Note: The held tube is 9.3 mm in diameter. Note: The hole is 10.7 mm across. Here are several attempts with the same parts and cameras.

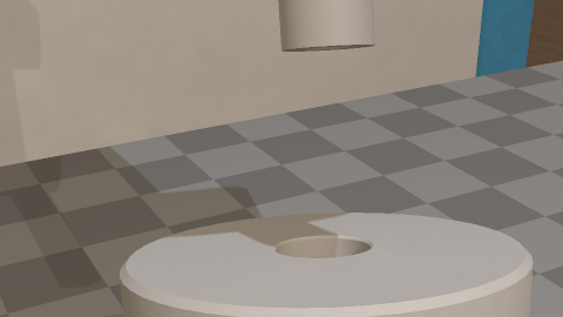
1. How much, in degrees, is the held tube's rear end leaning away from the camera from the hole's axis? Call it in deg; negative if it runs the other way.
2

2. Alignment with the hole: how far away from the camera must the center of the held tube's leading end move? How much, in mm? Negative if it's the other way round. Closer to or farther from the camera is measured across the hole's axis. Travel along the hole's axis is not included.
4

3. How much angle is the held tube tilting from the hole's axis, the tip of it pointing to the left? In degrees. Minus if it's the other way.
-1

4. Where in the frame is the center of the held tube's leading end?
(328, 48)

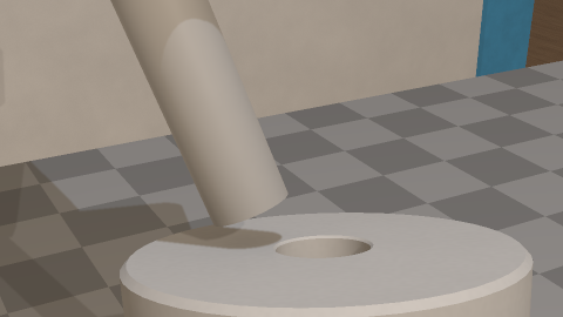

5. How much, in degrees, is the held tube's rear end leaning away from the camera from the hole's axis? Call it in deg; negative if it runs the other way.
-3

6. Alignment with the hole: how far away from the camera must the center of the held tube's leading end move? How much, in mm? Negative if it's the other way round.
-3

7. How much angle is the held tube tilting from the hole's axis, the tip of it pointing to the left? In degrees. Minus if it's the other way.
-20

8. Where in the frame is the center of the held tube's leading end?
(250, 208)

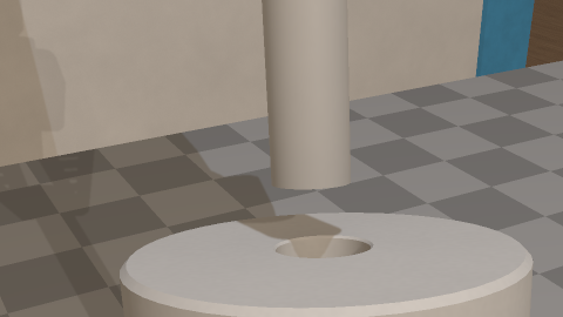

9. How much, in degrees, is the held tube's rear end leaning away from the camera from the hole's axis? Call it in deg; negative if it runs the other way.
0

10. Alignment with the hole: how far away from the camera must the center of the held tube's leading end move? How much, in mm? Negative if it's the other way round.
-6

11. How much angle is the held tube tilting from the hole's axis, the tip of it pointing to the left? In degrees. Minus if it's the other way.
0

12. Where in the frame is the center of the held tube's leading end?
(311, 183)

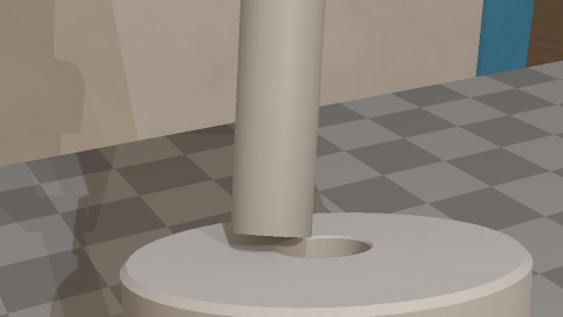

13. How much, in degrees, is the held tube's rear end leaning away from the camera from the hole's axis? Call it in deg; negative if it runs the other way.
10

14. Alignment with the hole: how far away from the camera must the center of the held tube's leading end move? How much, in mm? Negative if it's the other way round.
-2

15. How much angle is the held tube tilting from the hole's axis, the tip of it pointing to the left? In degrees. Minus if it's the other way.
6

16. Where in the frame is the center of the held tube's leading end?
(271, 234)

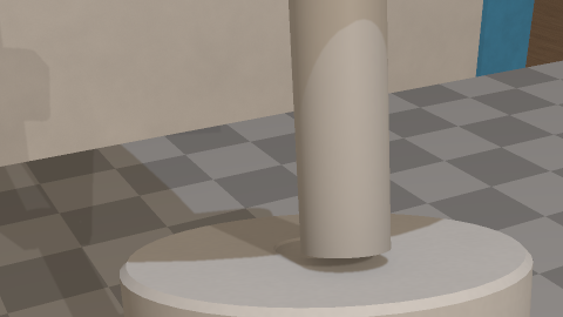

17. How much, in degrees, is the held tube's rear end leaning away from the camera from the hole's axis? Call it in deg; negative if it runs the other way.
3

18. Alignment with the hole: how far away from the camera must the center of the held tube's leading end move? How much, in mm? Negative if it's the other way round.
8

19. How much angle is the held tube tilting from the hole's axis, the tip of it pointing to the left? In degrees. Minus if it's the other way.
-1

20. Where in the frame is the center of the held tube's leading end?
(345, 249)

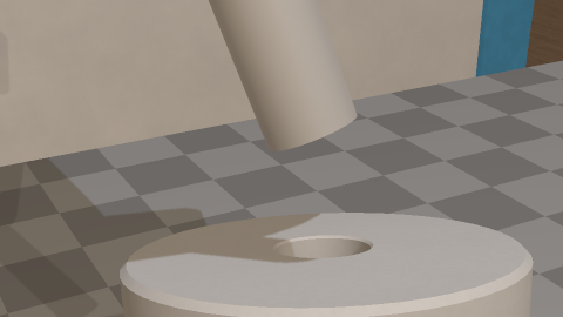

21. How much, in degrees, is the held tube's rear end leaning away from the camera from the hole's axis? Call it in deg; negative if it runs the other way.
-5

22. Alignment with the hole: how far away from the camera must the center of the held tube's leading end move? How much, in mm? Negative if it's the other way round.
8

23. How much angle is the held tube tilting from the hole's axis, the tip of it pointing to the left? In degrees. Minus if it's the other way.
-19

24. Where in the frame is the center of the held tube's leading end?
(312, 132)

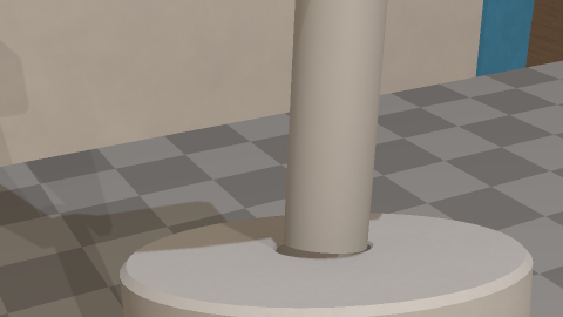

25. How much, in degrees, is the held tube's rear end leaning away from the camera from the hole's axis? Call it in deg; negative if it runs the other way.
1

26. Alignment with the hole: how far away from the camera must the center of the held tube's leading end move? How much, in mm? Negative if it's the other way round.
2

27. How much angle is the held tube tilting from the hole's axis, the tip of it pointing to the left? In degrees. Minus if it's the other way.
5

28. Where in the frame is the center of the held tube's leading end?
(325, 244)

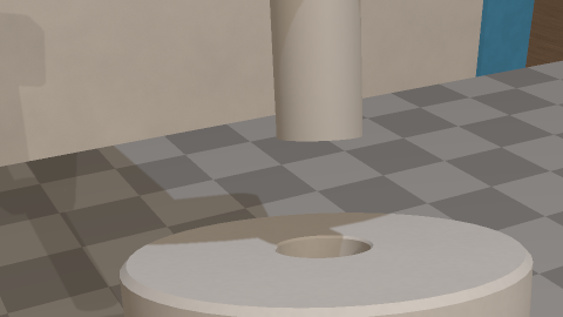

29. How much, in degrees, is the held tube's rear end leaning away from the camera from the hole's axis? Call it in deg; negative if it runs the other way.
0

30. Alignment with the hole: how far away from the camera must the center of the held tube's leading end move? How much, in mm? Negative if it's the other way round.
0

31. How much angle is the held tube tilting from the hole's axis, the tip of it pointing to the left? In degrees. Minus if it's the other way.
0

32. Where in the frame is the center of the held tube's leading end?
(319, 136)
